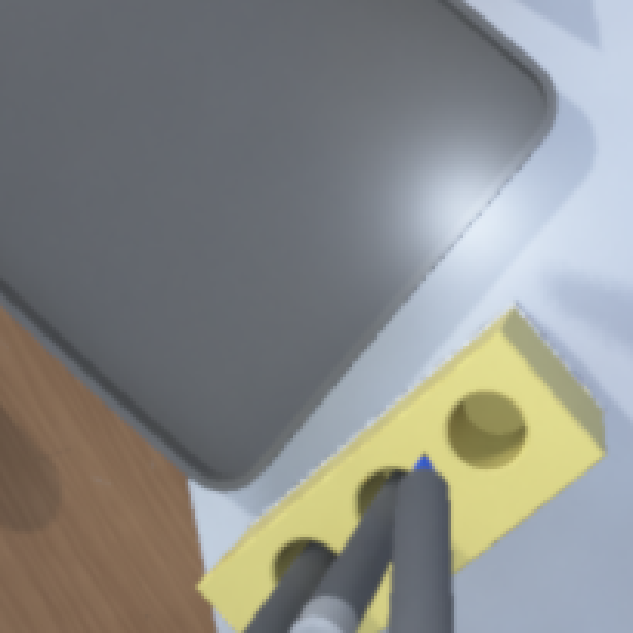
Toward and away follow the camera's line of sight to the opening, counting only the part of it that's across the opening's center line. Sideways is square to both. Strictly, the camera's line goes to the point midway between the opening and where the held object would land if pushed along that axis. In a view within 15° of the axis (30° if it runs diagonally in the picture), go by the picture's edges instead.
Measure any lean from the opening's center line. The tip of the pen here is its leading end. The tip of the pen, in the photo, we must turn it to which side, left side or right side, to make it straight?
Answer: right
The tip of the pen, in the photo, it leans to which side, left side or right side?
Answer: left
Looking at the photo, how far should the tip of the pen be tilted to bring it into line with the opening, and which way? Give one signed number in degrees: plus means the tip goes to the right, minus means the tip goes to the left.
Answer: 10°
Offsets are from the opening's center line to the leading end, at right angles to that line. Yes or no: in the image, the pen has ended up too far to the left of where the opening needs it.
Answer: Yes
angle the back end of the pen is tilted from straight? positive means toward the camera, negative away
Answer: -4°
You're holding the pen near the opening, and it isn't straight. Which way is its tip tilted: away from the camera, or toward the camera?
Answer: toward
